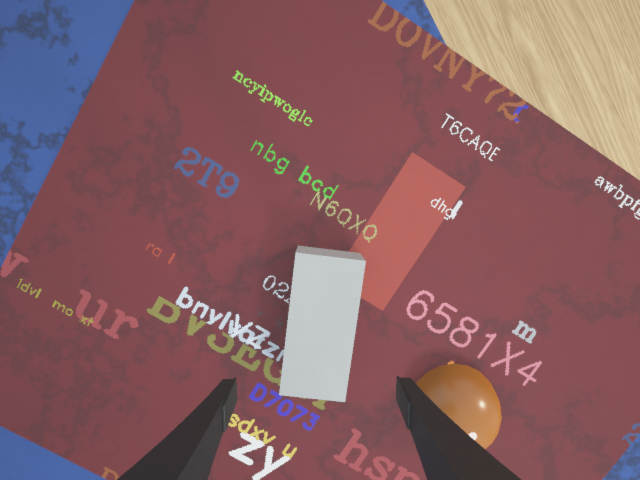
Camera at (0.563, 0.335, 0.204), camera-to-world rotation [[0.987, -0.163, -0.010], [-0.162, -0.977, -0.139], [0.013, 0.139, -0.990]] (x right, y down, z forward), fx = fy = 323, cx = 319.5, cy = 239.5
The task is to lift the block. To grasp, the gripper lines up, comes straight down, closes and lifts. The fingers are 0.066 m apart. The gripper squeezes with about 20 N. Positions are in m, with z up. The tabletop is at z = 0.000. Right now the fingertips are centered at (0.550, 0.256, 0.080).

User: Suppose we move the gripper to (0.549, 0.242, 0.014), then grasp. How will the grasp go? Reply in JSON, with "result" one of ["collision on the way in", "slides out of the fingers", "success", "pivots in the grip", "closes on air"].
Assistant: {"result": "success"}

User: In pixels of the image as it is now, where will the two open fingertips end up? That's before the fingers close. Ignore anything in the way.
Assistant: (266, 347) and (372, 346)

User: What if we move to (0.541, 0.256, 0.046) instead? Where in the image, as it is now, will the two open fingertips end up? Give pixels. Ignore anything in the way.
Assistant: (236, 353) and (364, 351)

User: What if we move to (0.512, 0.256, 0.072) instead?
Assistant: (156, 392) and (306, 390)
